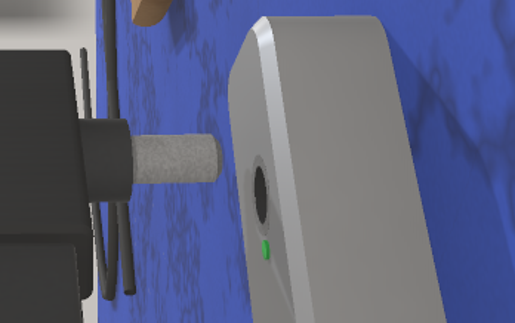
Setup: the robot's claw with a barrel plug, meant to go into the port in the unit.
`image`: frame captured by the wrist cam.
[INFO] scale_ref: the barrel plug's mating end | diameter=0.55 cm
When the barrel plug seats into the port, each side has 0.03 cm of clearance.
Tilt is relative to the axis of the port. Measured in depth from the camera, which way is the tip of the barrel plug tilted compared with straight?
Away from the camera
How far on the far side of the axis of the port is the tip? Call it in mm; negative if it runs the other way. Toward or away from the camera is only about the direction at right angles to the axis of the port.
+6.2
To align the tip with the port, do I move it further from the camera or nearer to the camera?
nearer
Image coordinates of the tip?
[218, 157]
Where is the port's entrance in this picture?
[260, 194]
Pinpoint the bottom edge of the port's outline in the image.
[262, 224]
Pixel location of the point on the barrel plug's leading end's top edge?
[217, 141]
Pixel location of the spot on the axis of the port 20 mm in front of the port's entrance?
[80, 195]
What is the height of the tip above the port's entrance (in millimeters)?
3.3 mm
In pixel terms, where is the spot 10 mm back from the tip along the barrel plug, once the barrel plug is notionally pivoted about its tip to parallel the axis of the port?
[133, 158]
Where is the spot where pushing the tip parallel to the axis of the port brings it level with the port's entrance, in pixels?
[246, 157]
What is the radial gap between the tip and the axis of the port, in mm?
7.4 mm
